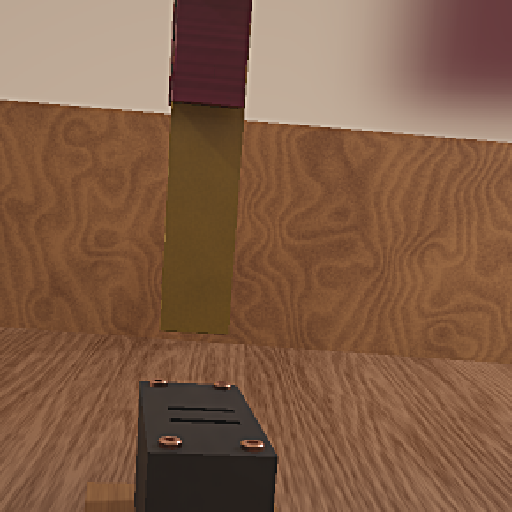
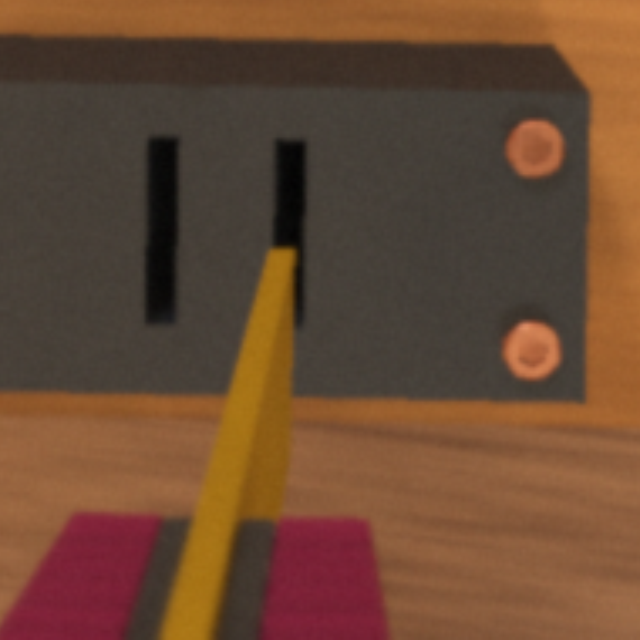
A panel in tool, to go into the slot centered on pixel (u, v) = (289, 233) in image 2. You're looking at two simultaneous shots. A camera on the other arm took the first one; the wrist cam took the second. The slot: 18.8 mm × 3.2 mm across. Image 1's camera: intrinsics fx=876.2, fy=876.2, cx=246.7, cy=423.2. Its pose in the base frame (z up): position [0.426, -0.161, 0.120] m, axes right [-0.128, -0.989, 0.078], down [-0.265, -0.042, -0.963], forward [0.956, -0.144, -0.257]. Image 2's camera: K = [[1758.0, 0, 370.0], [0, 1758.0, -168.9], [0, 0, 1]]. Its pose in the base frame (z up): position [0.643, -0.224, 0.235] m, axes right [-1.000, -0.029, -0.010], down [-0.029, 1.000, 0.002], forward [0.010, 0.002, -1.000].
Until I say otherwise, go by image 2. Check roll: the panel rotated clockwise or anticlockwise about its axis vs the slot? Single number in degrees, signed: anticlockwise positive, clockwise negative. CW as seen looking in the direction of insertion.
0

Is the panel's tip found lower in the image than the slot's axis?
yes

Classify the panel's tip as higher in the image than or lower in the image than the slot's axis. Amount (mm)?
lower, 4.7 mm
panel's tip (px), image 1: (193, 332)
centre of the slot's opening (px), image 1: (205, 421)
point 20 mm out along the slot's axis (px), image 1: (210, 347)
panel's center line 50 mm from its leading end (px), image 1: (206, 130)
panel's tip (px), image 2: (280, 351)
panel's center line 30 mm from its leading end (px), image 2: (253, 480)
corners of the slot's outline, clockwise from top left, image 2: (274, 138), (306, 139), (303, 327), (271, 327)
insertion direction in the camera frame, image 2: [0.01, 0.00, 1.00]
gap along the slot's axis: 23.9 mm
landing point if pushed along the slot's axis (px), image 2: (294, 280)
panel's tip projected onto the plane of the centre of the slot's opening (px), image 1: (188, 421)
